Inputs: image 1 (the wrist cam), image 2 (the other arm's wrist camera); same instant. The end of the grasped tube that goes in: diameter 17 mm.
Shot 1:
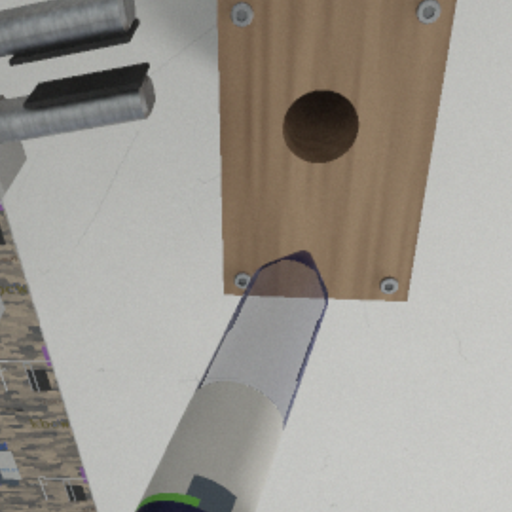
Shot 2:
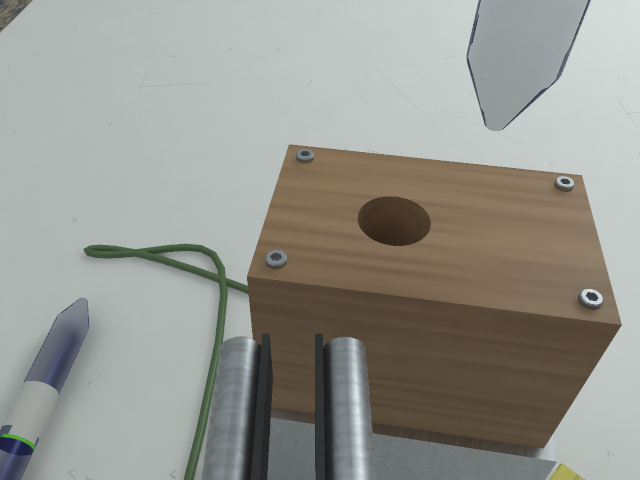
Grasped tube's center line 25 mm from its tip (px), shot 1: (276, 321)
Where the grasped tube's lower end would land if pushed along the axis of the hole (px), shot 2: (464, 234)
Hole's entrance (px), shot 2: (394, 220)
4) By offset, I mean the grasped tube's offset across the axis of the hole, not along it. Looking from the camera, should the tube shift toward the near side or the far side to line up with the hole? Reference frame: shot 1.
Near side
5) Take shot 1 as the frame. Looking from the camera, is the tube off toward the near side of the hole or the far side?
Far side
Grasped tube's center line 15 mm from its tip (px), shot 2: (513, 61)
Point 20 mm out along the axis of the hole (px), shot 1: (318, 165)
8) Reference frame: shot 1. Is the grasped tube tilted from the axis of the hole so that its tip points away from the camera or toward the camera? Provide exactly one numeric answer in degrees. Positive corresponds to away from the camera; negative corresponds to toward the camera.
1
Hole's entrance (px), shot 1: (320, 127)
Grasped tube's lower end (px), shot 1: (303, 258)
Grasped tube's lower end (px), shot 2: (494, 123)
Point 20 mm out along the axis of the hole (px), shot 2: (404, 152)
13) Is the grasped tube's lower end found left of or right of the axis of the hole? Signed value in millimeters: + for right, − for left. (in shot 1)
-2.1
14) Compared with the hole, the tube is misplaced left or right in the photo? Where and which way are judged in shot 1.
Left
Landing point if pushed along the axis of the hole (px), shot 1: (307, 193)
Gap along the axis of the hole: 30.9 mm
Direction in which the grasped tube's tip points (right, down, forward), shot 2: [0.03, 0.58, 0.82]
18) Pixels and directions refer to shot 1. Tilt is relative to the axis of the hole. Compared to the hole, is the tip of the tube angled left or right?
Right.
